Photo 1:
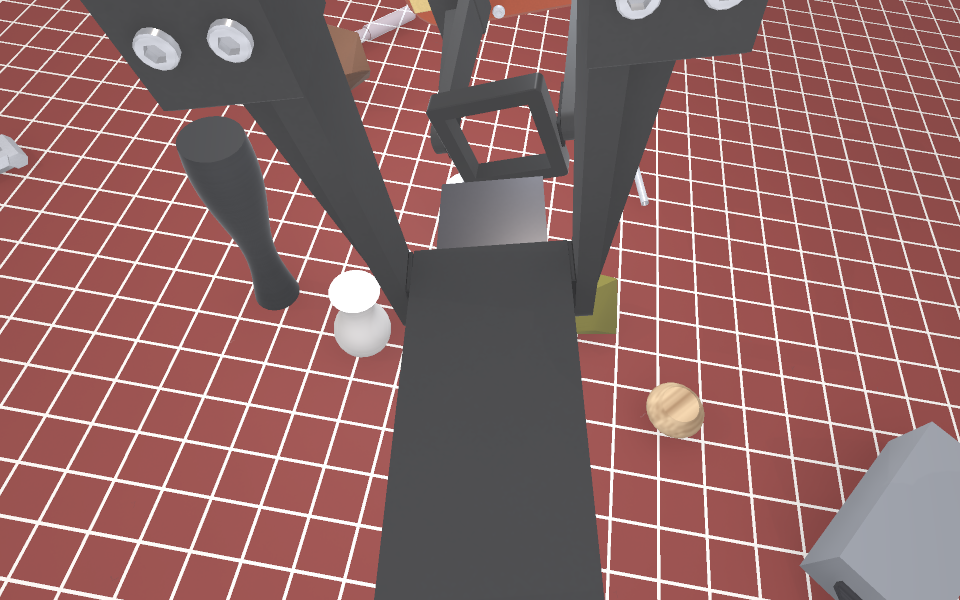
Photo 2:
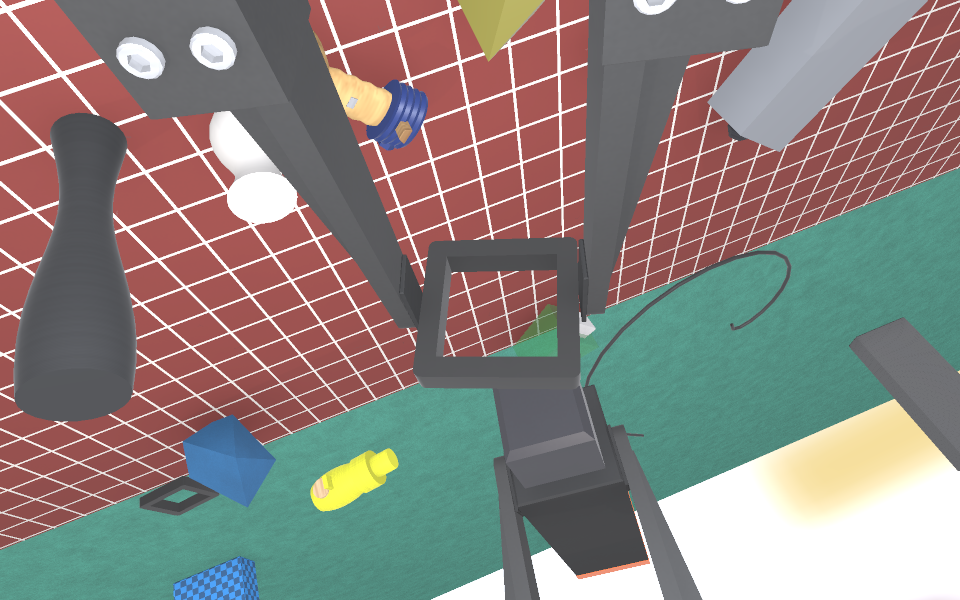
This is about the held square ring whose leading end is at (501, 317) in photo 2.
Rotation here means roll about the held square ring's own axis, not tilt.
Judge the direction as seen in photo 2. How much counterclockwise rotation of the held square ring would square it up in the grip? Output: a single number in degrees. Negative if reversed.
4.2
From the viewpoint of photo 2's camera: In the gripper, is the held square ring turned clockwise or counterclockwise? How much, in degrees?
4.2° clockwise
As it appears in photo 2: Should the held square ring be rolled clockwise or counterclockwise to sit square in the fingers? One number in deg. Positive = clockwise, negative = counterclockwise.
-4.2
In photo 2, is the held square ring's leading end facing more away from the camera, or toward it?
away
